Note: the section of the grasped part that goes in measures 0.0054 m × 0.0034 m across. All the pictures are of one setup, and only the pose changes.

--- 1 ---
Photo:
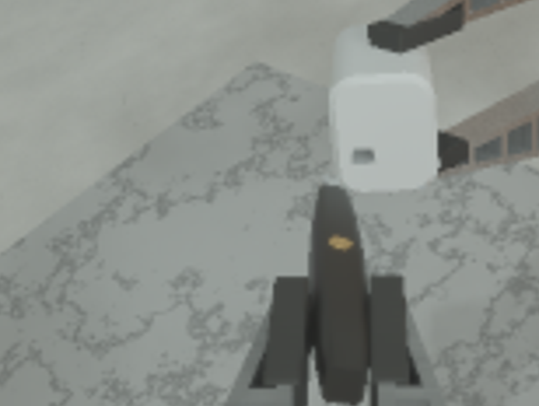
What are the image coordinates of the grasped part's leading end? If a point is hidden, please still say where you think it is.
(330,179)

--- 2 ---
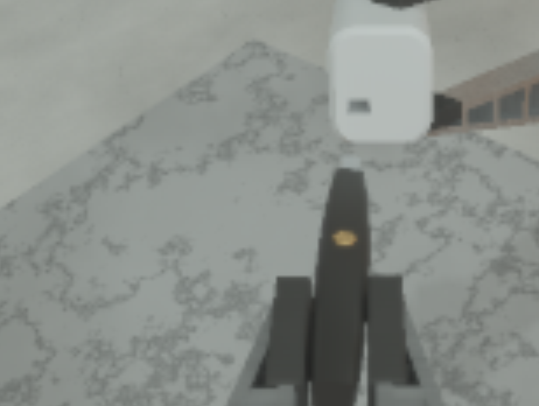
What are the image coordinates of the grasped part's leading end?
(350,159)

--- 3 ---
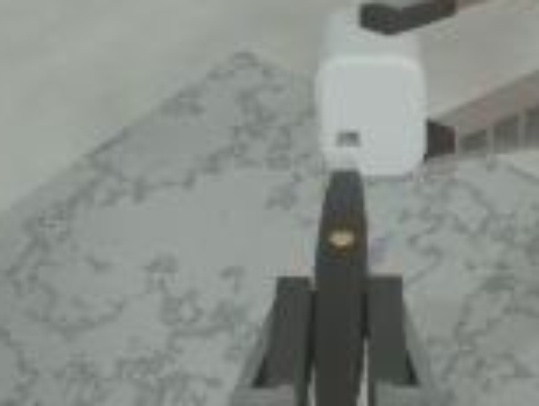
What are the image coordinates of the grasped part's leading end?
(347,159)

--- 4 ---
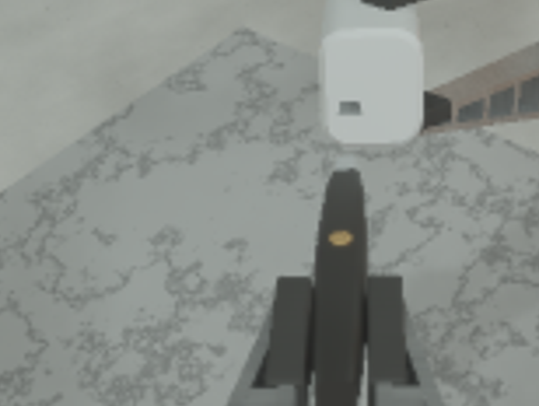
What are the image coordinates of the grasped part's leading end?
(347,159)

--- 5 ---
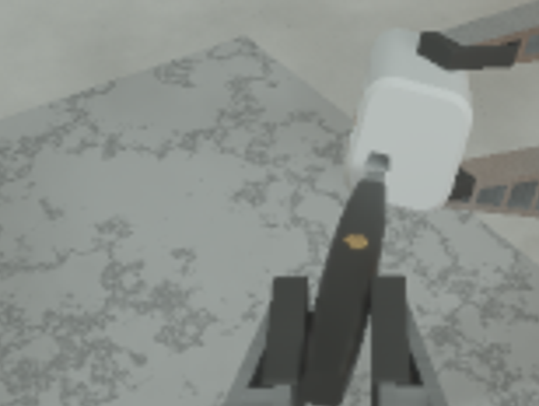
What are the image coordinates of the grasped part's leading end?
(375,173)

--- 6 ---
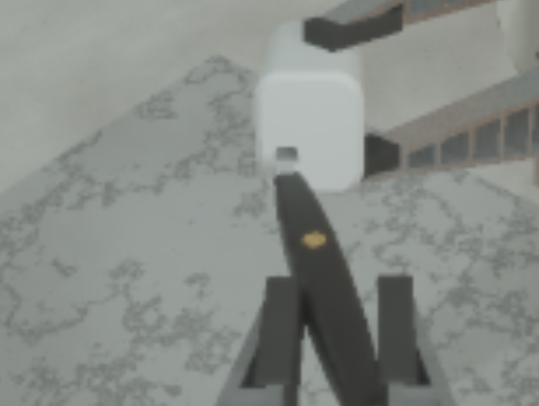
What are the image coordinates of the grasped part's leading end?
(281,164)
